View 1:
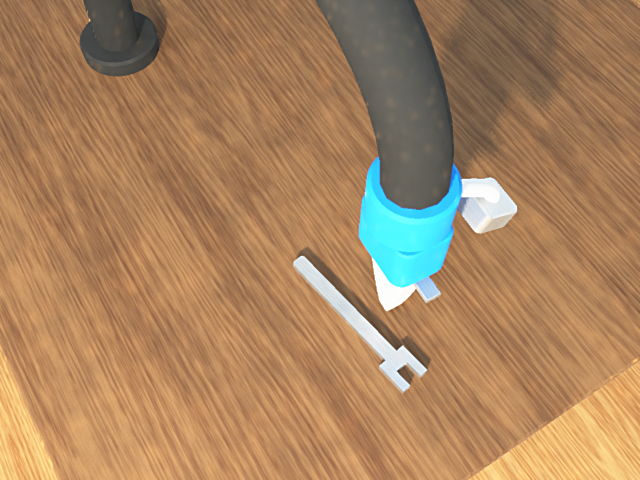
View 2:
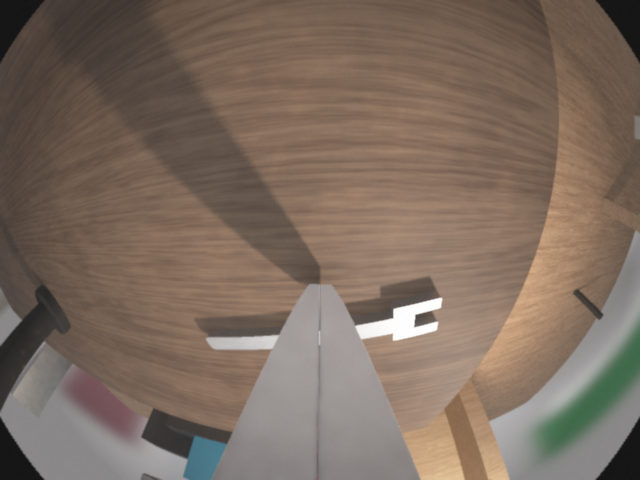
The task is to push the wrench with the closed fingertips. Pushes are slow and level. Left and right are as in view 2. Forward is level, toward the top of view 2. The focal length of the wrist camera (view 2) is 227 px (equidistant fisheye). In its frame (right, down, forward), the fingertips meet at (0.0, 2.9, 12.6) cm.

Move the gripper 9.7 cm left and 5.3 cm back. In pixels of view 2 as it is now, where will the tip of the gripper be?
(197, 336)

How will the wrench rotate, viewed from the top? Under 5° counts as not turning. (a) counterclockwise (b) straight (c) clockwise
b

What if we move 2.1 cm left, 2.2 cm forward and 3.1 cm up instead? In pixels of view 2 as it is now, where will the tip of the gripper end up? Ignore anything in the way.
(268, 292)

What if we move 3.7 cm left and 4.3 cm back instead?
(266, 337)
